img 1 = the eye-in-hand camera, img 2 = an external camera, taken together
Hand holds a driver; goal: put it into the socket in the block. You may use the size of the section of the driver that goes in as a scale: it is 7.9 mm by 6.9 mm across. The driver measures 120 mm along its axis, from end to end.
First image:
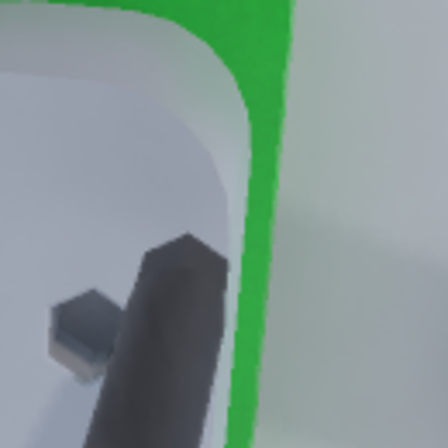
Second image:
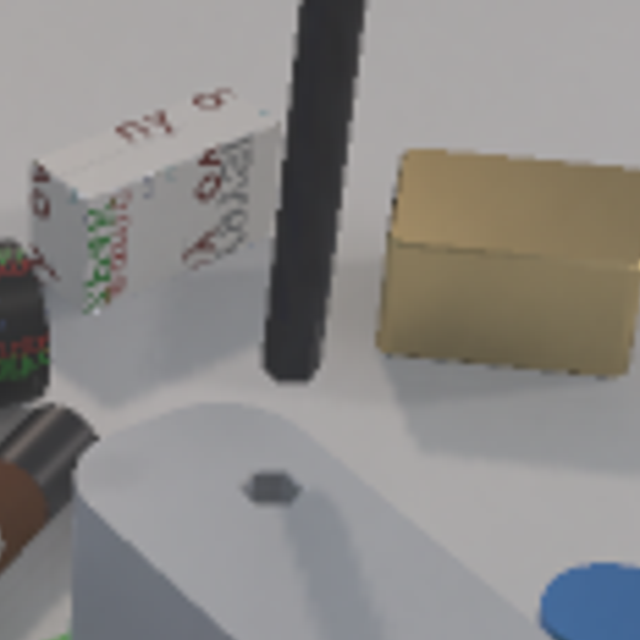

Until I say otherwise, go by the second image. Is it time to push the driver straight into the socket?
Not yet. Swing the driver's back end 2.0° away from the viewer, pivoting on its tip. Move the driver 1 mm to the left and 12 mm toward the viewer. Then push it straight in.
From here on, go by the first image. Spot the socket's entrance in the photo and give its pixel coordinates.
(89, 336)
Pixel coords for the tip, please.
(185, 278)
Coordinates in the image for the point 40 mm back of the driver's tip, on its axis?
(142, 444)
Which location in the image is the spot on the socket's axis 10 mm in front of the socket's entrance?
(77, 368)
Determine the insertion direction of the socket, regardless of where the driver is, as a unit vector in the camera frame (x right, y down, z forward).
[0.07, -0.43, 0.90]
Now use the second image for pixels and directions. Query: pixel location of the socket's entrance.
(271, 487)
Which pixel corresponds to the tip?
(290, 370)
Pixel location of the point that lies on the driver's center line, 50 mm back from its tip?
(330, 28)
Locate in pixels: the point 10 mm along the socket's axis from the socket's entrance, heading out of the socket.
(276, 424)
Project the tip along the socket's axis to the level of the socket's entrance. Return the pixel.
(284, 436)
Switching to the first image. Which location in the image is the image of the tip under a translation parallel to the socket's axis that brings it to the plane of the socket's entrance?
(194, 248)
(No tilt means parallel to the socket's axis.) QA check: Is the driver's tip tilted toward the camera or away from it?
The tip is tilted 2.5° toward the camera.
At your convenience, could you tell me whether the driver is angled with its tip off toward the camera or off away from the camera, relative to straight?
Toward
